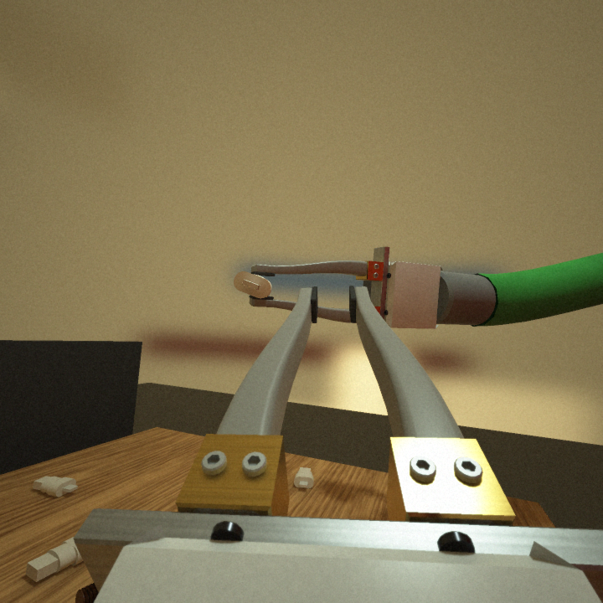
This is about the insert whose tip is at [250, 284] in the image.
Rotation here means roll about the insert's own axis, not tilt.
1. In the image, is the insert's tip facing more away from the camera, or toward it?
toward
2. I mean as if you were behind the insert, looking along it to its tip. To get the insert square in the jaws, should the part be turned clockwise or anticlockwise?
clockwise
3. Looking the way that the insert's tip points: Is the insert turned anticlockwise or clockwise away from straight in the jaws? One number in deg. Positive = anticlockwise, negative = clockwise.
17
